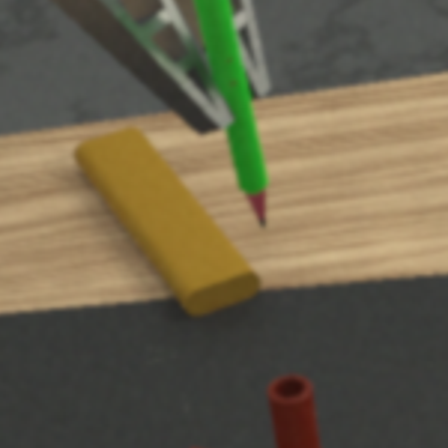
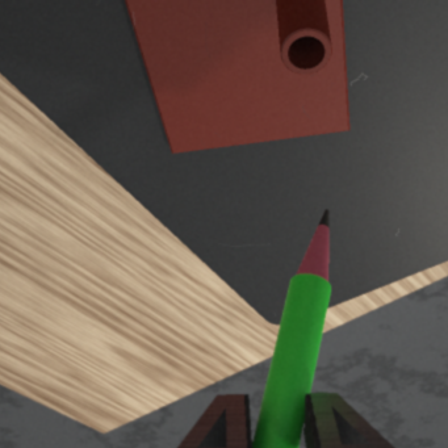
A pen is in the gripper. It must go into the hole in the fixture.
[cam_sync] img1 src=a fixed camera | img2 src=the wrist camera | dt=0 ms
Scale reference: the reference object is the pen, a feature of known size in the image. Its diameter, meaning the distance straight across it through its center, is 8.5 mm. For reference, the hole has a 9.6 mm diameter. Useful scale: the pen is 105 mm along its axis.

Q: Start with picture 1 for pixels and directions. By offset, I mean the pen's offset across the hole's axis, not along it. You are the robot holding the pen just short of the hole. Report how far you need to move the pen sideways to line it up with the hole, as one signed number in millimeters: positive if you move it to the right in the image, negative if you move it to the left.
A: +0.7 mm
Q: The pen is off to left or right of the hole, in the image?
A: Left
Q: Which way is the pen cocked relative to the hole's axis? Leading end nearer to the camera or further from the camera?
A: Further
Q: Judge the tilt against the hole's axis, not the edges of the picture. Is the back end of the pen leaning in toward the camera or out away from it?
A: toward
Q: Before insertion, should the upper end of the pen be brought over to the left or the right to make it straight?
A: right
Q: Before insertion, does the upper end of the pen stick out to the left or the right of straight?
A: left
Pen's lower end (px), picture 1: (263, 227)
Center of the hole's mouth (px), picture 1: (289, 388)
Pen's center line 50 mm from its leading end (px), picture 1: (235, 104)
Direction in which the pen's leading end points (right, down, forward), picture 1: [0.10, 0.54, 0.84]
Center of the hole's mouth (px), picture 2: (306, 53)
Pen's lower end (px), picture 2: (327, 210)
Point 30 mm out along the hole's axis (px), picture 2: (315, 130)
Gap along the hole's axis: 57.0 mm
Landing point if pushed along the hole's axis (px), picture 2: (307, 49)
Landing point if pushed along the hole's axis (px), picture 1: (287, 386)
